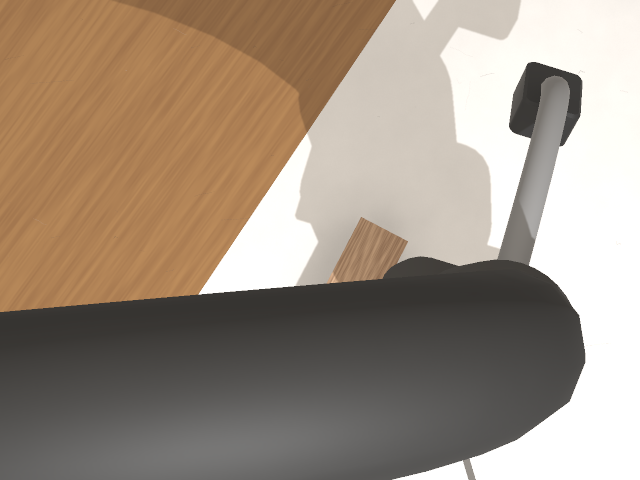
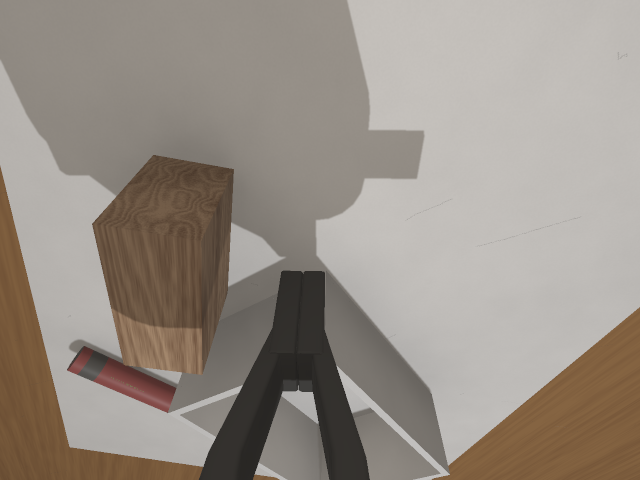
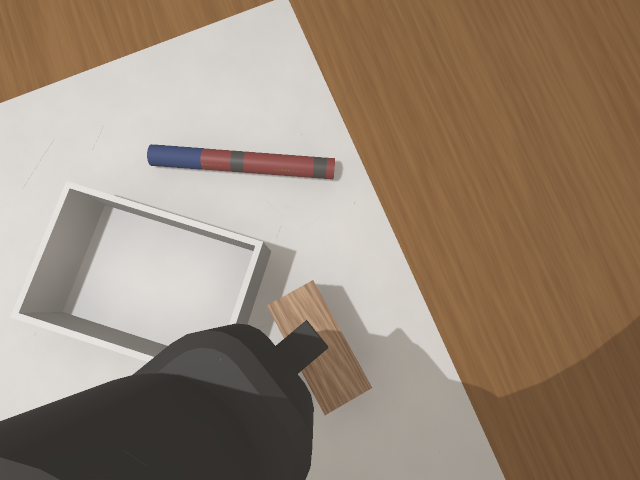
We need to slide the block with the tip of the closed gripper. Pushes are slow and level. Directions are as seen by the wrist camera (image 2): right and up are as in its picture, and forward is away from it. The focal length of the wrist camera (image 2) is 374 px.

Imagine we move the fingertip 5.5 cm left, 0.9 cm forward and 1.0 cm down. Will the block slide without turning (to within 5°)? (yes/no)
no

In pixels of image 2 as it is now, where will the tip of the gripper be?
(185, 309)

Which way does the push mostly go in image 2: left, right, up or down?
left

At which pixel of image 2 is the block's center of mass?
(178, 267)

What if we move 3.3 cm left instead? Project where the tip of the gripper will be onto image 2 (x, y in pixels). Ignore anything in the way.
(228, 291)

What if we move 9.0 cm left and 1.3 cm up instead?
(96, 261)
